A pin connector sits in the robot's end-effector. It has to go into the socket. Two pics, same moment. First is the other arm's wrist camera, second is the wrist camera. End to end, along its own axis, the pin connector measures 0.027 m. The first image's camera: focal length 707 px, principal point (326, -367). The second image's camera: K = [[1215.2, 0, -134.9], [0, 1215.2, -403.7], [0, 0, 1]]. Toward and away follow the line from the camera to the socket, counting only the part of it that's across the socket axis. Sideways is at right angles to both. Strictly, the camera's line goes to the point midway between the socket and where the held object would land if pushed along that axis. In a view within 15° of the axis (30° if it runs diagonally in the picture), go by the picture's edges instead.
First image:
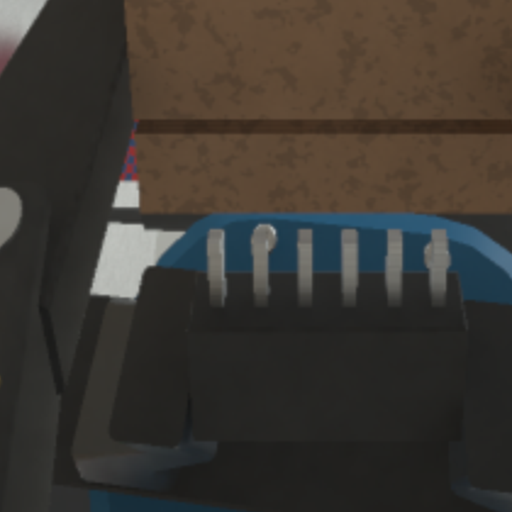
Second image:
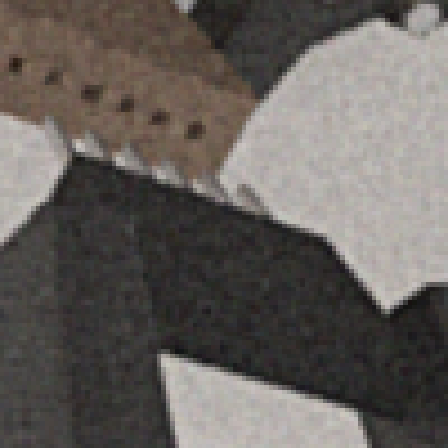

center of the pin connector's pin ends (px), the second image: (148, 158)
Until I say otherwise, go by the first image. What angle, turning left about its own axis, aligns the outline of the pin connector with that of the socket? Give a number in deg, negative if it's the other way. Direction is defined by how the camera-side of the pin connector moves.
0.0
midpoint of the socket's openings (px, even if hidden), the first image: (326, 159)
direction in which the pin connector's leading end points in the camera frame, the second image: [-0.20, -0.20, 0.96]
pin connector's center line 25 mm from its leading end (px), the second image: (270, 341)
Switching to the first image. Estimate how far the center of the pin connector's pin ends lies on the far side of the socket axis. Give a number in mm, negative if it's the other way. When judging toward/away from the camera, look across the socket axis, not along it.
-0.1
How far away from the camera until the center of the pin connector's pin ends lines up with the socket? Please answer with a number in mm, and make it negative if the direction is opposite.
0.1
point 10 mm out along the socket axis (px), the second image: (145, 155)
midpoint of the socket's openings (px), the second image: (108, 100)
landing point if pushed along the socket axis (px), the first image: (327, 160)
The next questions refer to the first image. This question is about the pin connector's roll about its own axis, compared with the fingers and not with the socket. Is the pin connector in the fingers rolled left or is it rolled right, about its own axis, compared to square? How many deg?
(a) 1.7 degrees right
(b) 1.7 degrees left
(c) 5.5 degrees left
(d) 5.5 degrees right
d
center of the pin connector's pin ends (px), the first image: (327, 236)
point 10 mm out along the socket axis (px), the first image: (326, 230)
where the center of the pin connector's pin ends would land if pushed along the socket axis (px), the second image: (109, 99)
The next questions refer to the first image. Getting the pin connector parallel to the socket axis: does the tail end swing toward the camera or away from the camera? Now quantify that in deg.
0.0 degrees
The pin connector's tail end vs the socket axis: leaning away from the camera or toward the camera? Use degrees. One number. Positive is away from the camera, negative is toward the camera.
0.0
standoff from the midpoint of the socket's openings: 10.6 mm
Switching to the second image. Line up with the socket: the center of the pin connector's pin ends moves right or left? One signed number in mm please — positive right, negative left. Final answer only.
-0.1
